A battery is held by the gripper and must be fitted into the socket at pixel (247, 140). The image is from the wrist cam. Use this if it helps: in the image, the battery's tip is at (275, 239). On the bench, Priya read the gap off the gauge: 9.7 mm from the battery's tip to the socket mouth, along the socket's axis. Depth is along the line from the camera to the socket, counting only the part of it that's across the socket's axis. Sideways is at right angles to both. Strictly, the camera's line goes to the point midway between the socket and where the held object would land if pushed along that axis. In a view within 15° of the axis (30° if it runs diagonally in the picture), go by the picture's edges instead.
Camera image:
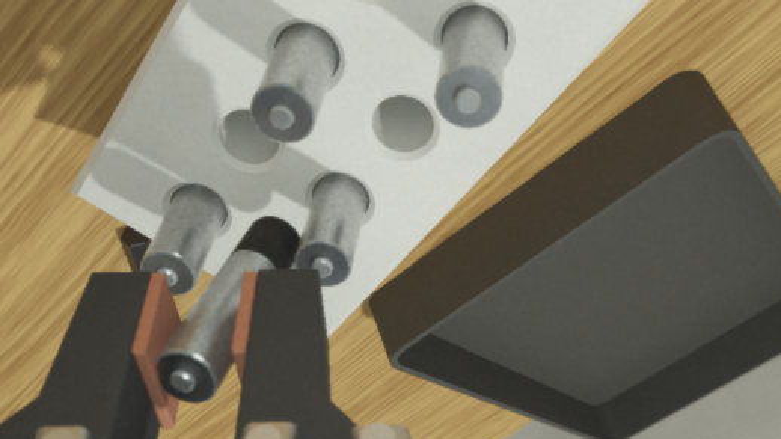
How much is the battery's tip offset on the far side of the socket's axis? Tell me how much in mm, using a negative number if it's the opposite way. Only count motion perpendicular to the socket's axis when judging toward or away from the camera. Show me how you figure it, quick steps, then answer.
Tip at (275, 239), socket at (247, 140)
Gap along the axis ≈ 9.7 mm
Pushed straight in, it lands at (285, 211)
Its miss has a component of 49.9 px further from the camera
Scale that way ≈ 4.29 px/mm
Offset = 49.9 / 4.29 = 11.6 mm
Answer: 11.6
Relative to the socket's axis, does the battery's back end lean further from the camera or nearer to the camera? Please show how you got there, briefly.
Tip at (275, 239)
30 mm back along its center line: (218, 327)
If it were straight, that would be at (239, 343)
The difference has a component of 6.6 px nearer to the camera
At about 4.28 px/mm, that's 6.6 / 4.28 = 1.5 mm
Its back end leans asin(1.5 / 30) = 3° that way, so its tip points further from the camera
Answer: Nearer
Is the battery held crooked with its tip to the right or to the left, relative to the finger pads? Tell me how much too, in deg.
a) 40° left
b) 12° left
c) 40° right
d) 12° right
d
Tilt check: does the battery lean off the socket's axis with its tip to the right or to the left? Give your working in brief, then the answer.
Tip at (275, 239)
30 mm back along its center line: (218, 327)
If it were straight, that would be at (239, 343)
The difference has a component of 25.9 px to the left
At about 6.16 px/mm, that's 25.9 / 6.16 = 4.2 mm
Its back end leans asin(4.2 / 30) = 8° that way, so its tip points to the right
Answer: Right
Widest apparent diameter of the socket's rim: 64 px
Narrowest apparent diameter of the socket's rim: 52 px
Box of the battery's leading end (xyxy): [250, 215, 300, 262]
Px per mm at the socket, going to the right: 5.5
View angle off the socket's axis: 33°
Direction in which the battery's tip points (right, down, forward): [0.18, -0.60, 0.78]
